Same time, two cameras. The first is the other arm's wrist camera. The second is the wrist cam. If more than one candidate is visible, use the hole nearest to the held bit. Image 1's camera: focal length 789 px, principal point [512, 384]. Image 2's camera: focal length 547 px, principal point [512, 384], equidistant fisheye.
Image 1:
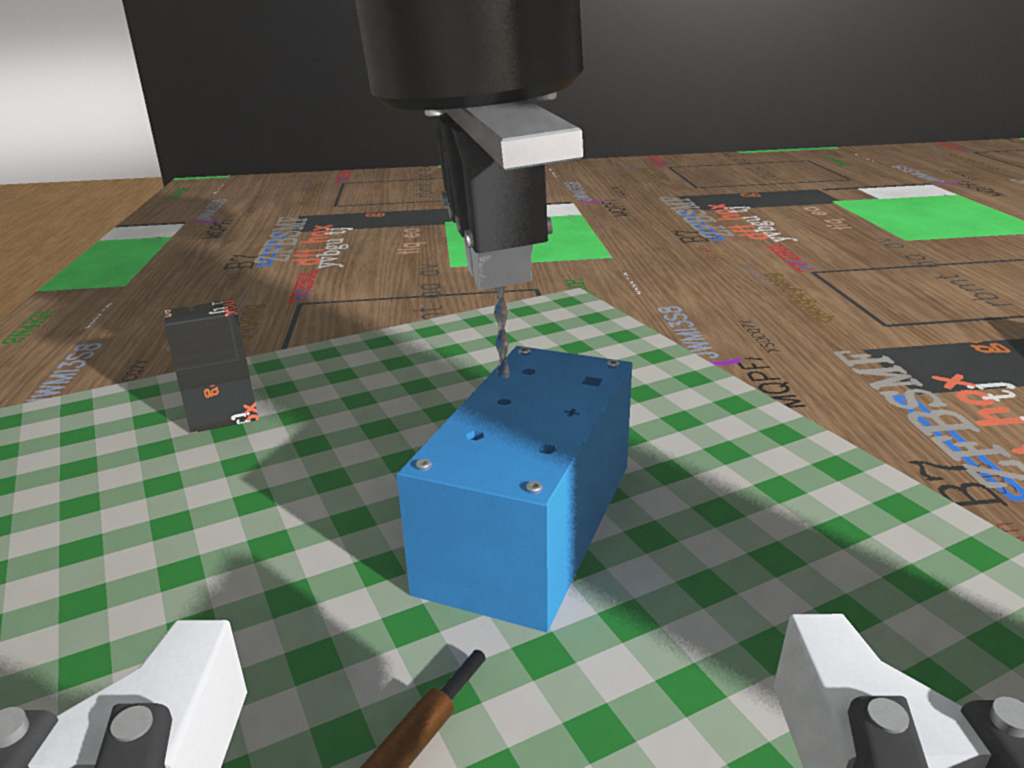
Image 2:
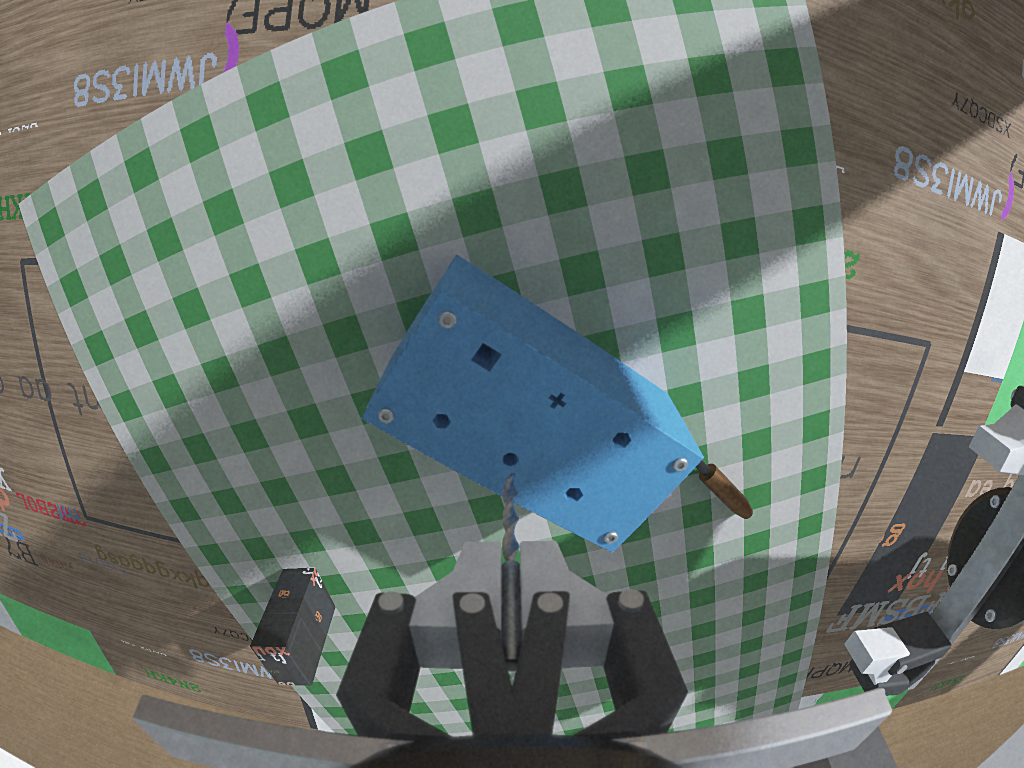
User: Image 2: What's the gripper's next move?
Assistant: It's lined up and straight, so push it straight in.
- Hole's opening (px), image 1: [504, 401]
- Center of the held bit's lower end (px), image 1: [503, 376]
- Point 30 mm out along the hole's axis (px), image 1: [501, 313]
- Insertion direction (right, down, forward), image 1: [0.02, 0.89, 0.46]
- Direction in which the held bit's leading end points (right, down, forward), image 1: [0.03, 0.89, 0.45]
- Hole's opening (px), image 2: [510, 460]
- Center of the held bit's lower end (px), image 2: [510, 478]
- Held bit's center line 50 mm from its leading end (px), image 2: [511, 622]
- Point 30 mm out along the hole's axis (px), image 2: [511, 528]
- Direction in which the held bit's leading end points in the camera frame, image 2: [-0.01, -0.43, 0.90]
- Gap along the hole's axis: 8.8 mm
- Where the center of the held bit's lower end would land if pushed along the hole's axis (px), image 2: [510, 460]
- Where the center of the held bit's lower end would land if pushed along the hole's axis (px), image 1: [503, 401]
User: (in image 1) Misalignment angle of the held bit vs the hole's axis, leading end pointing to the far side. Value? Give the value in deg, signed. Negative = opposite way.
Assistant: 0
